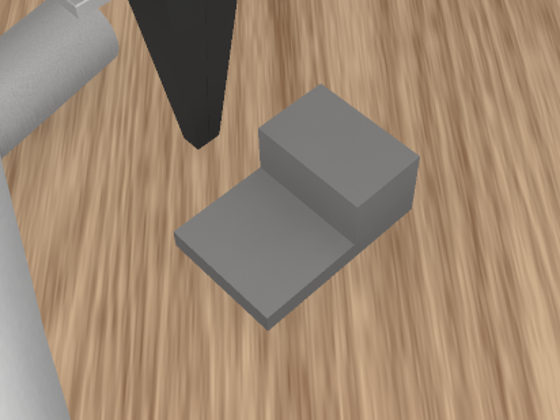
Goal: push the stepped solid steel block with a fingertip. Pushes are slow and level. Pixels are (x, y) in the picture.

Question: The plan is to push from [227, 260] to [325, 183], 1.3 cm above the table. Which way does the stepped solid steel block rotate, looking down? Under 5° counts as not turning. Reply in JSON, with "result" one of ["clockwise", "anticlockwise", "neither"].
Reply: {"result": "neither"}

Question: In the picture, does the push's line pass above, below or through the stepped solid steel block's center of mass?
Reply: Through it

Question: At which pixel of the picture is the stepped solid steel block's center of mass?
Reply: [317, 189]

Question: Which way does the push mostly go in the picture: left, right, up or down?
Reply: right
